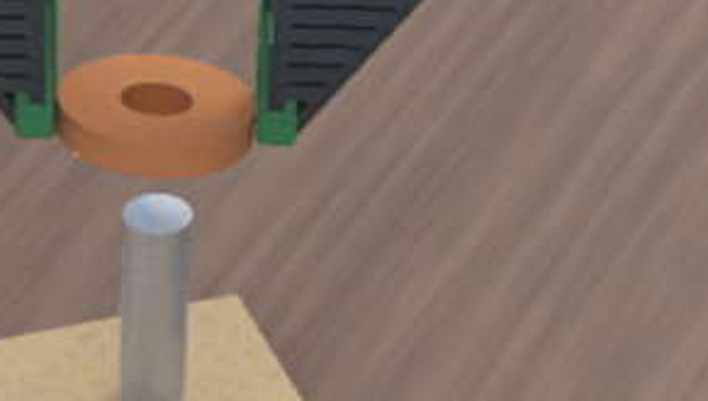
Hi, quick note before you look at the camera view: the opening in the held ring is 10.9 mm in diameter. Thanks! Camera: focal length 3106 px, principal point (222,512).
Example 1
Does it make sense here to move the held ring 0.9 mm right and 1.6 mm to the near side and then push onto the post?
Not yet. Tilt the held ring's tail end 2.5 degrees left and 6.5 degrees to the near side, pivoting on its bottom. Then make that move, and slide it straight on.
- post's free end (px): (157,213)
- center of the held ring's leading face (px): (154,132)
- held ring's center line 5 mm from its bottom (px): (156,102)
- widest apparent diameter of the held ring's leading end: 199 px
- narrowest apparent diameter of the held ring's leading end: 91 px
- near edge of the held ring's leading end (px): (153,179)
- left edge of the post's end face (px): (123,212)
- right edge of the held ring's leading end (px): (253,139)
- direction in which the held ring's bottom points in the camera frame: [-0.08, 0.82, 0.56]
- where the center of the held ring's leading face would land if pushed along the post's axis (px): (151,207)
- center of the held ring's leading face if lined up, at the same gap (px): (160,138)
